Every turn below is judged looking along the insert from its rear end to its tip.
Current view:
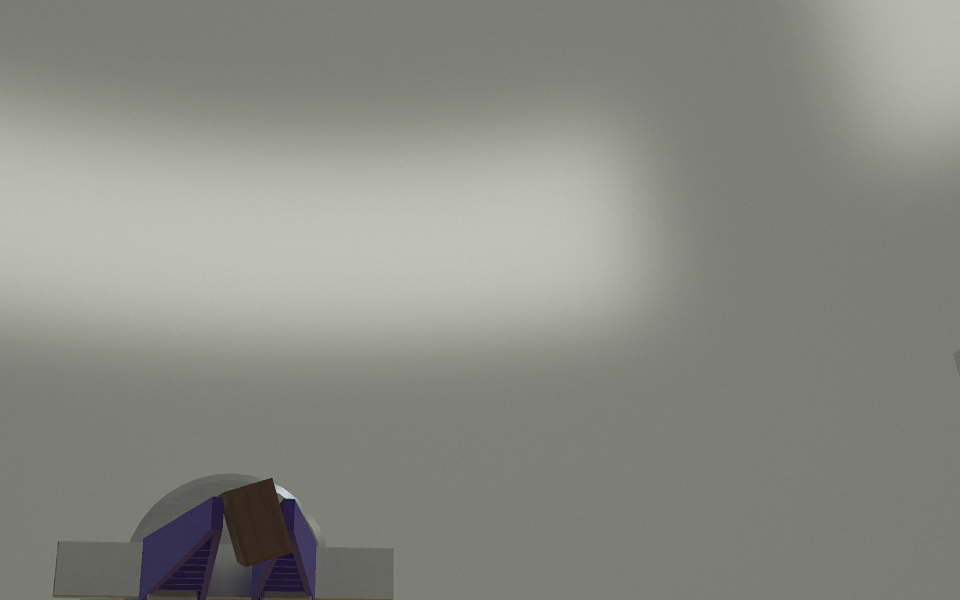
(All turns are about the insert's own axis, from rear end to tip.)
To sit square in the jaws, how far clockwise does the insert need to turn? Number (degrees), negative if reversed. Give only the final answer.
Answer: -19

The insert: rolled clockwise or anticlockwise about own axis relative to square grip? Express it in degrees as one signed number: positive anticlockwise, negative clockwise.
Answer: -19
